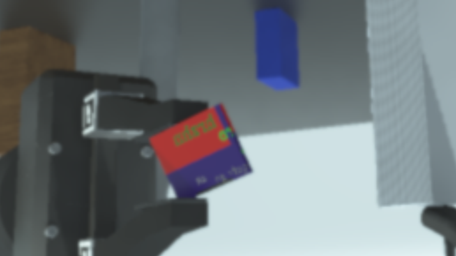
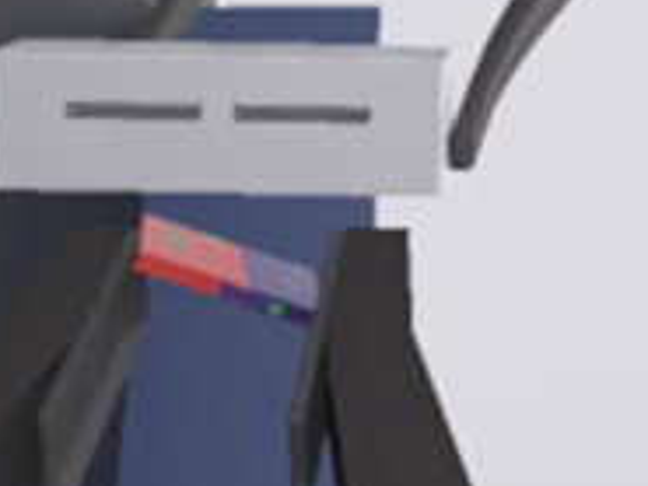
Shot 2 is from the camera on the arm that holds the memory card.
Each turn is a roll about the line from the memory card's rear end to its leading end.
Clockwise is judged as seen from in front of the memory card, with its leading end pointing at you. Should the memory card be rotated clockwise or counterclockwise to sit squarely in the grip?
Clockwise

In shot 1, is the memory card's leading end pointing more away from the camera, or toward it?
Toward

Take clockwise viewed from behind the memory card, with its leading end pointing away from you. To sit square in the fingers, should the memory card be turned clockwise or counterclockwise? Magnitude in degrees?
Counterclockwise, 21°

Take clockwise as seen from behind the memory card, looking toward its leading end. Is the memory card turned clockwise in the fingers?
Yes
